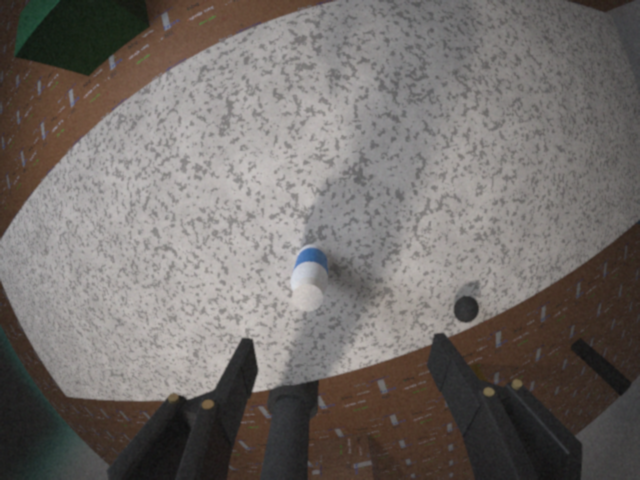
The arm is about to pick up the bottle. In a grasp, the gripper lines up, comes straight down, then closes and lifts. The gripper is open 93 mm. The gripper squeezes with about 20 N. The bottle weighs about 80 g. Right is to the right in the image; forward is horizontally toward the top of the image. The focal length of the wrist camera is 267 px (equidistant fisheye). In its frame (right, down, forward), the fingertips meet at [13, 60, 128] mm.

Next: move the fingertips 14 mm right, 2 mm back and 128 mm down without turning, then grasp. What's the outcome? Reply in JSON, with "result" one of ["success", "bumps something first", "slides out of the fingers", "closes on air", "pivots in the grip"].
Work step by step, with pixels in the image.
Open fingertips: [300, 271] and [396, 269]
Their height above the table: 90 mm
Way in: a finger hits the bottle at [299, 291].
Answer: {"result": "bumps something first"}

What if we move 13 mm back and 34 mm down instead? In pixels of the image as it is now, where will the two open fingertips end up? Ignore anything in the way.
[269, 337] and [409, 334]

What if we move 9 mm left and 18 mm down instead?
[247, 335] and [406, 333]

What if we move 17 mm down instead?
[262, 337] and [421, 333]

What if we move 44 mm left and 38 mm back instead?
[197, 391] and [345, 401]

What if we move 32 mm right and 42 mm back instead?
[317, 407] and [460, 393]

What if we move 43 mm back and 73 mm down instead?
[280, 340] and [391, 338]

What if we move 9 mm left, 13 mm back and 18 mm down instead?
[250, 352] and [403, 350]
